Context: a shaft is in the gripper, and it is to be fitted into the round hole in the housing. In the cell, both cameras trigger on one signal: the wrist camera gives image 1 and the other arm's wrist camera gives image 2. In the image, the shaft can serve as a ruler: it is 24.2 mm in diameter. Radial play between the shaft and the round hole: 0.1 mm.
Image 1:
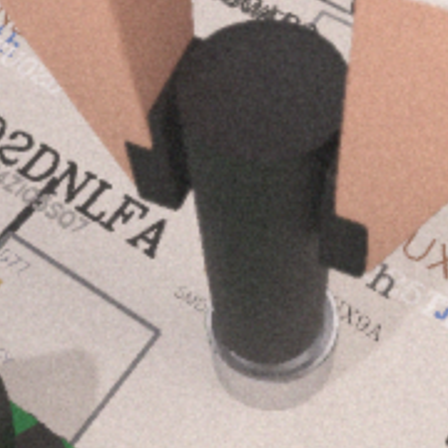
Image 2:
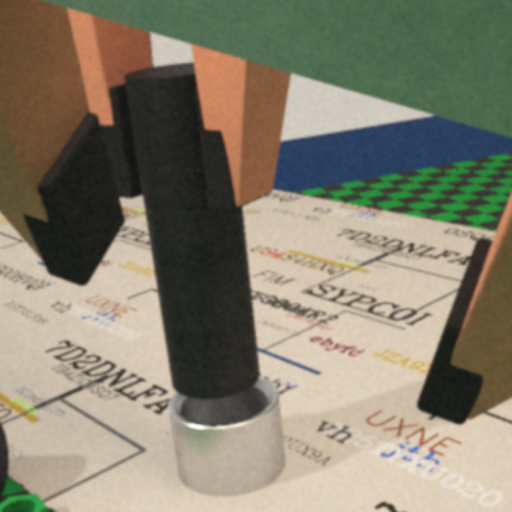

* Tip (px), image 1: (268, 312)
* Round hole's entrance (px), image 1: (272, 318)
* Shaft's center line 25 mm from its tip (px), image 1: (267, 263)
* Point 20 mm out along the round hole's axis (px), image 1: (272, 282)
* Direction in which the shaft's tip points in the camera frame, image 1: [0.02, 0.47, 0.88]
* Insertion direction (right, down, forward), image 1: [0.03, 0.47, 0.88]
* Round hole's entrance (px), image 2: (223, 398)
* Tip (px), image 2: (215, 377)
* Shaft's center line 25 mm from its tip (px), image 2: (204, 292)
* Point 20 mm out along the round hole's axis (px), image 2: (215, 333)
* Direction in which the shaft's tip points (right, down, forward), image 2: [0.10, 0.90, 0.41]
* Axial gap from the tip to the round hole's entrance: 7 mm
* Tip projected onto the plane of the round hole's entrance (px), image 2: (219, 401)
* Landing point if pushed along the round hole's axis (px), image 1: (268, 324)
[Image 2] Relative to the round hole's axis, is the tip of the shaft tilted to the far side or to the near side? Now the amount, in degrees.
0.0°
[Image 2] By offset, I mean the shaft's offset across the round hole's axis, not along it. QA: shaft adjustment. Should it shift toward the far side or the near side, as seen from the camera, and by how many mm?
Far side, 1 mm
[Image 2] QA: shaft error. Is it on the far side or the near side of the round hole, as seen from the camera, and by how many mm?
Near side, 1 mm
